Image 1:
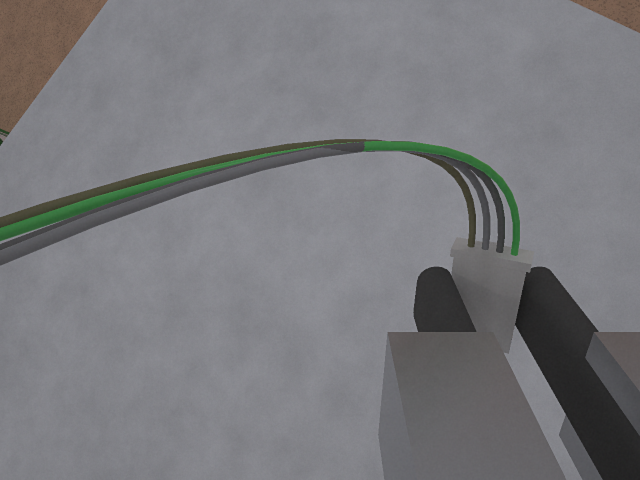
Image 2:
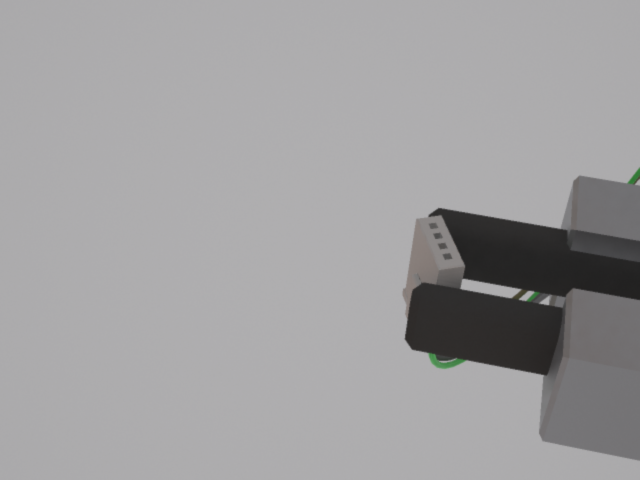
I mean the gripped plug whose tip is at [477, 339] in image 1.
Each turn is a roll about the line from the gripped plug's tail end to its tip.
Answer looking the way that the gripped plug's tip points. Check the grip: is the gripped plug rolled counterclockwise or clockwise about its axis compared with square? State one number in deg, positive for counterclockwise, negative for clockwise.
-26

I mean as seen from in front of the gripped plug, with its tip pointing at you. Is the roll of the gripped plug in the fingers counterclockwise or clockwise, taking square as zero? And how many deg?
26 degrees counterclockwise

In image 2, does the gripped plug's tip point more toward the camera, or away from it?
Toward
